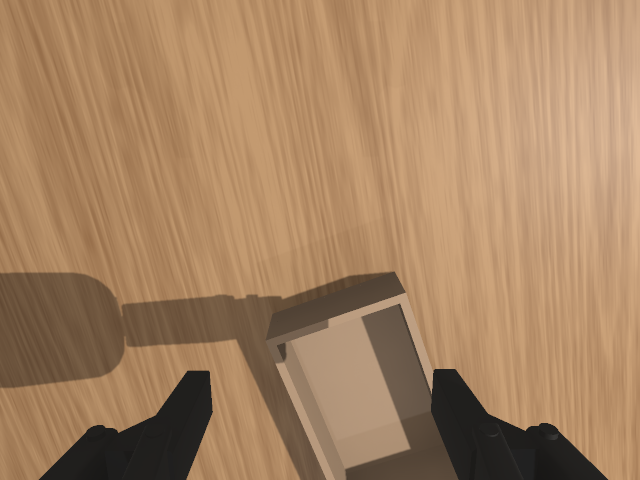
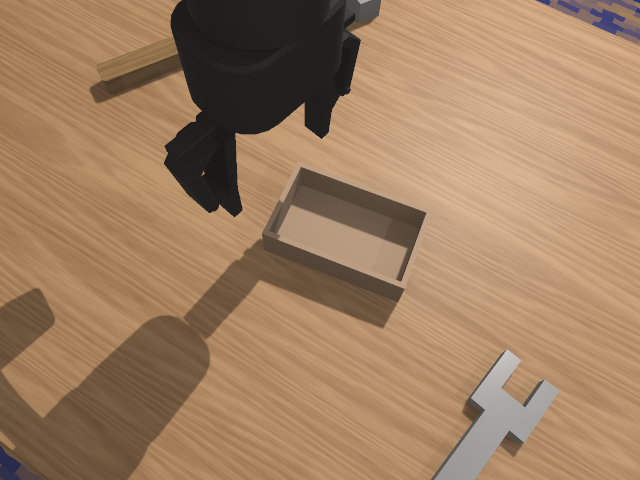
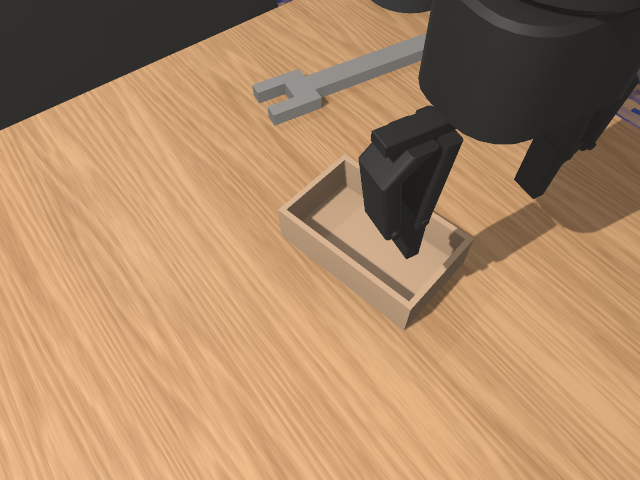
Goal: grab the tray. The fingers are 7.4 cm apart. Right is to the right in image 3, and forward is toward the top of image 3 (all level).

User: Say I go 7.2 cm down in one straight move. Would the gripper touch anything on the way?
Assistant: Yes.
